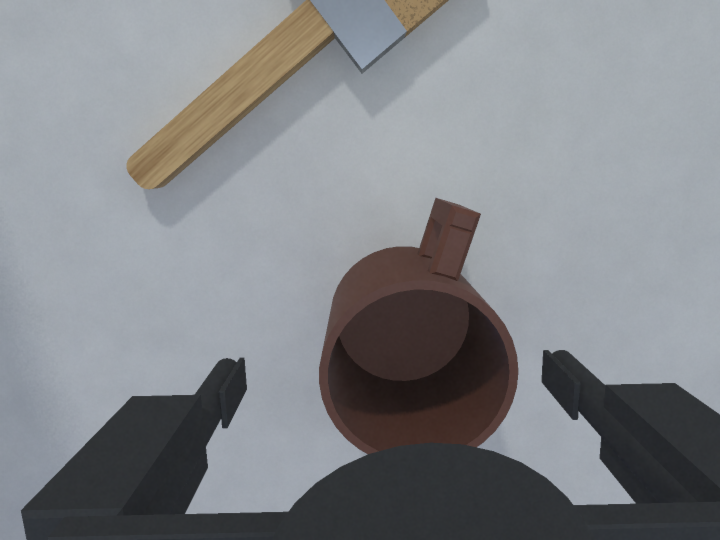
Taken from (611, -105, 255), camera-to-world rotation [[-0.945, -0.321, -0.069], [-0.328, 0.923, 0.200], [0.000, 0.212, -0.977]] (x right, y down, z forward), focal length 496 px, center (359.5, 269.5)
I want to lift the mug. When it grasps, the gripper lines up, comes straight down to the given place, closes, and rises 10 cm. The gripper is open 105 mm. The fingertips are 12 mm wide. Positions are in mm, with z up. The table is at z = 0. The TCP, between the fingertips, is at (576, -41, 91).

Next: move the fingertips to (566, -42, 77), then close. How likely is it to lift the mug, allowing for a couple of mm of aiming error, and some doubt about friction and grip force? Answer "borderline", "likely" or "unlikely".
borderline

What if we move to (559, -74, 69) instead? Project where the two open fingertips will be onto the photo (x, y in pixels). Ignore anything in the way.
(326, 287) and (598, 280)

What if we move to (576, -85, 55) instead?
(296, 240) and (554, 233)

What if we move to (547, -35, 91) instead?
(319, 411) and (610, 404)
